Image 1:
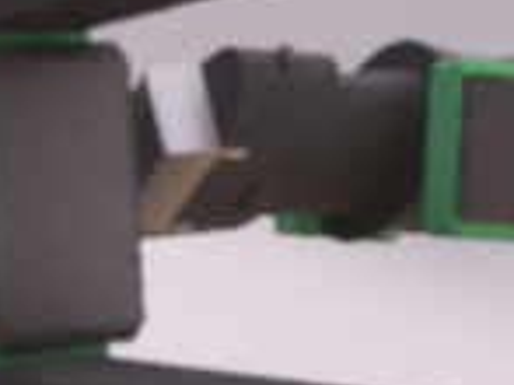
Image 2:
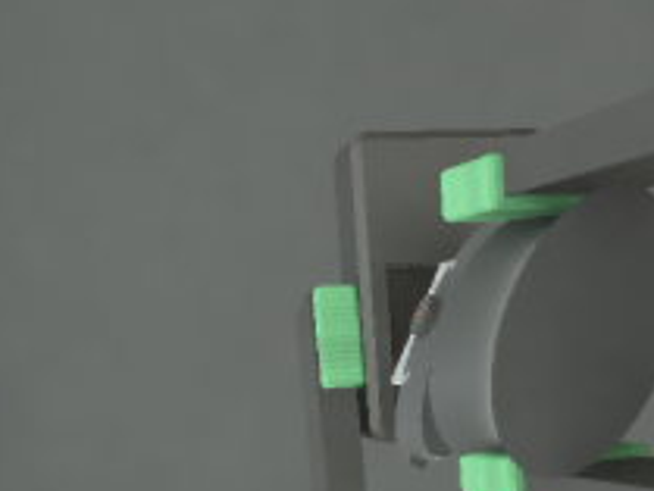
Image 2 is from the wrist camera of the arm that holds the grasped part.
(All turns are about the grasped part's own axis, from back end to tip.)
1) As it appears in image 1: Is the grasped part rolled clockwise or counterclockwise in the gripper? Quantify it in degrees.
28° counterclockwise
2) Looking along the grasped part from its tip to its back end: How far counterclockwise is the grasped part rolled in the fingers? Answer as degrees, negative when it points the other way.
28
